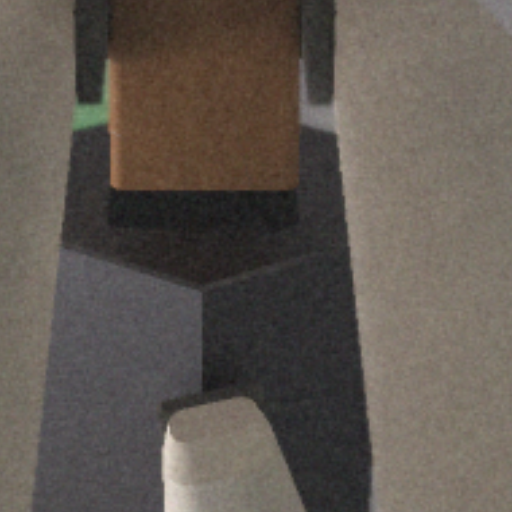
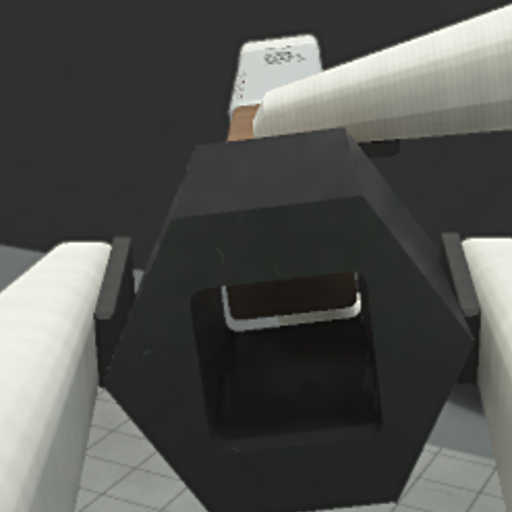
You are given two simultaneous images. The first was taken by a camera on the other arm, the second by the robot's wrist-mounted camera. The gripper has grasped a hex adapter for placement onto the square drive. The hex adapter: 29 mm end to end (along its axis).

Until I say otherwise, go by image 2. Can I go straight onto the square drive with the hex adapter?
Yes. It's lined up and straight, so slide it straight on.
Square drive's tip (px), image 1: x=204, y=146
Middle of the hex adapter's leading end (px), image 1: x=202, y=181
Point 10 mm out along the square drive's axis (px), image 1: x=204, y=270
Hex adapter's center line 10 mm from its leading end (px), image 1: x=201, y=304
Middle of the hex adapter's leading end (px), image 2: x=286, y=259
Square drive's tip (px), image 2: x=286, y=252
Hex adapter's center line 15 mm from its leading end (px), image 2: x=286, y=306
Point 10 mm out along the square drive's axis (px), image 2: x=287, y=282
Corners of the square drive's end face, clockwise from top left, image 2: x=213, y=198, x=343, y=181, x=358, y=306, x=230, y=321
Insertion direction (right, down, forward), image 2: [0.01, -0.24, 0.97]
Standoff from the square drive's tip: 2.8 mm
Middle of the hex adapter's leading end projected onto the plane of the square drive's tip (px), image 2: x=286, y=251
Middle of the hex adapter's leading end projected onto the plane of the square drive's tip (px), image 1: x=202, y=146
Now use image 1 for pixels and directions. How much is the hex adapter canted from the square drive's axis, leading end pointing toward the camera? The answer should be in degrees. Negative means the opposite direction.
+0.1
